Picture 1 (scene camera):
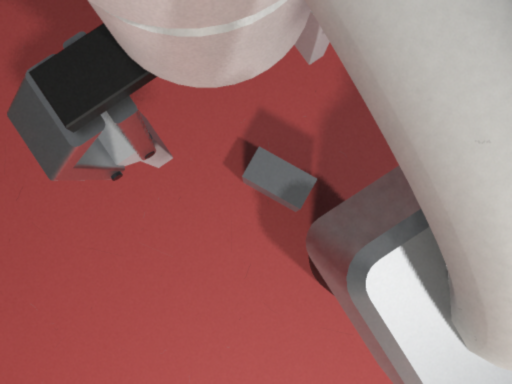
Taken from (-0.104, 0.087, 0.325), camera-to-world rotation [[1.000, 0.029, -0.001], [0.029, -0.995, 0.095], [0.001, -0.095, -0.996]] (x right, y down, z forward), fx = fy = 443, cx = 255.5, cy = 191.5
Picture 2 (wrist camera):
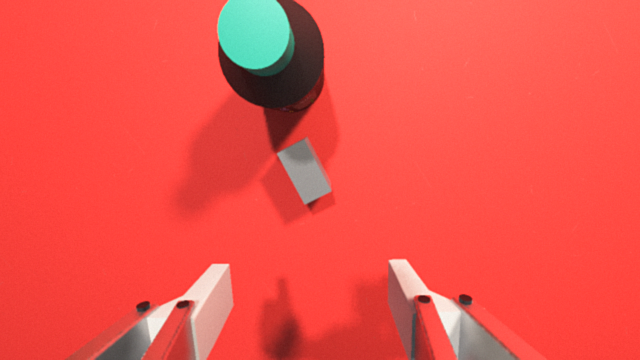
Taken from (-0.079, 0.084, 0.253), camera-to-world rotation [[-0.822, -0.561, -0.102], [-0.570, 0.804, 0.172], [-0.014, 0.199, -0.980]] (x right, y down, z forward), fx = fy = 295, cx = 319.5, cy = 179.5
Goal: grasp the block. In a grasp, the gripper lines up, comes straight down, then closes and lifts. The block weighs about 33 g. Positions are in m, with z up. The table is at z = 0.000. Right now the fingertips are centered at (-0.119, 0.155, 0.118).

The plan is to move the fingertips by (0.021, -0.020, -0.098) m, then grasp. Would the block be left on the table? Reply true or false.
false

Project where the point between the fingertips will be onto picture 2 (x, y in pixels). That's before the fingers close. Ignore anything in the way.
(307, 185)
